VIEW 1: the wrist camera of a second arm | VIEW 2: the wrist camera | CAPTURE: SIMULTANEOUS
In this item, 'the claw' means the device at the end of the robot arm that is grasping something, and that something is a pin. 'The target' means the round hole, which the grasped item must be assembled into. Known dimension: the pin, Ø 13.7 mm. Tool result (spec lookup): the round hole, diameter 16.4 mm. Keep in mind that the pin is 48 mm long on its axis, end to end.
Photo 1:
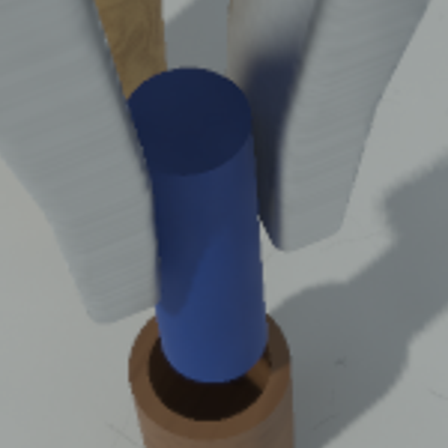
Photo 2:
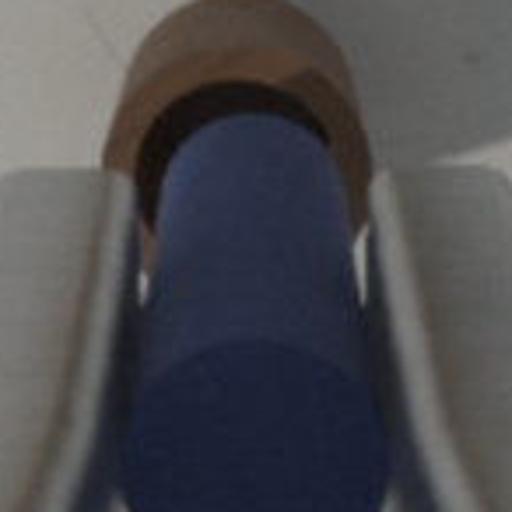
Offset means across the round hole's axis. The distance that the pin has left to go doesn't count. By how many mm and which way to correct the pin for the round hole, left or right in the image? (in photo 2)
1.2 mm left
